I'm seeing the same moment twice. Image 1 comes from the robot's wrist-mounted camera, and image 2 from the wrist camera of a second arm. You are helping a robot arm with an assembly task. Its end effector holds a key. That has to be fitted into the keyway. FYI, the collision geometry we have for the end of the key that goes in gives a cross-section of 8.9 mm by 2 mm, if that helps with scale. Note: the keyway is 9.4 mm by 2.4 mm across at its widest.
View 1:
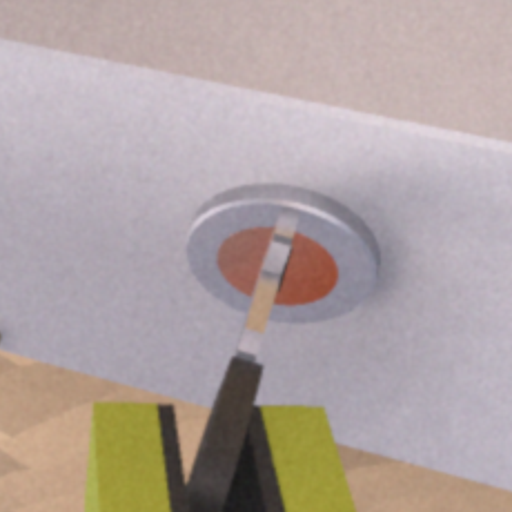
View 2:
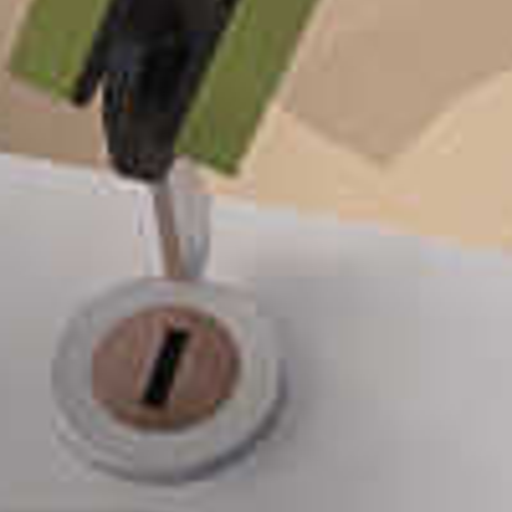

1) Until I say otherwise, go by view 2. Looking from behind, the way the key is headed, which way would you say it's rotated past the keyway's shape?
Clockwise.
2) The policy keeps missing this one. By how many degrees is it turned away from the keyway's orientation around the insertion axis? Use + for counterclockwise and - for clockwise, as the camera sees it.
-4°
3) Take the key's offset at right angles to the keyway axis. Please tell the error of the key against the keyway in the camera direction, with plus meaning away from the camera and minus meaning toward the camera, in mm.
+10.6 mm
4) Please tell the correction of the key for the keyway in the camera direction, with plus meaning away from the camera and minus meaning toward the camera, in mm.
-10.6 mm
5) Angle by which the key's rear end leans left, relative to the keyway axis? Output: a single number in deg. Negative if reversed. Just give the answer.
0
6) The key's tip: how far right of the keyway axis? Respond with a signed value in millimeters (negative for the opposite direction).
4.6
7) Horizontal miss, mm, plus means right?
4.6 mm
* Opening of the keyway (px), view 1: [276, 267]
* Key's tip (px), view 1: [288, 216]
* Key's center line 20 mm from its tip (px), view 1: [243, 362]
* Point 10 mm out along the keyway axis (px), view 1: [256, 333]
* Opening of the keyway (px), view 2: [165, 368]
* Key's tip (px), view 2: [195, 264]
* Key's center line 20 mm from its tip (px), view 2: [176, 145]
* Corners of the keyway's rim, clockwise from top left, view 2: [167, 327], [191, 331], [163, 410], [139, 405]
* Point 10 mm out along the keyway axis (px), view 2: [155, 313]
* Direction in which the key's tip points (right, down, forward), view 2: [0.02, 0.56, 0.83]
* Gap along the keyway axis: 1.5 mm
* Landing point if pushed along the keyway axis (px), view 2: [196, 273]
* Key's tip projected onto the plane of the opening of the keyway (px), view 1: [291, 205]
